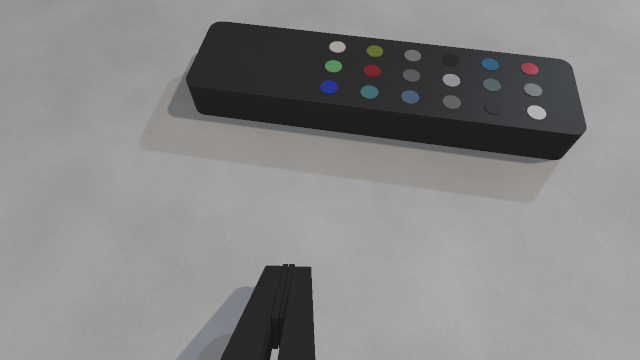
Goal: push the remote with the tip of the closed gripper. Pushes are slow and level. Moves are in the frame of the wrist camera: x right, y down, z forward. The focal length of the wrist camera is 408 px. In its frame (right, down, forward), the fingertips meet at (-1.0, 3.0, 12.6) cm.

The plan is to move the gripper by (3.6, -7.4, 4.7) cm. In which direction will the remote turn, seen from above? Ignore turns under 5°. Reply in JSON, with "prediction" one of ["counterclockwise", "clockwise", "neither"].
{"prediction": "neither"}

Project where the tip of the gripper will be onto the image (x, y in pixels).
(383, 76)

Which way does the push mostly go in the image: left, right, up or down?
up

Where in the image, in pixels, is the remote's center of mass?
(379, 86)

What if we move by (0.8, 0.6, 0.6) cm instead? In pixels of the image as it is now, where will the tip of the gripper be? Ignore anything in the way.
(313, 292)

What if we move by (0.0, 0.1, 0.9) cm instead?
(290, 272)
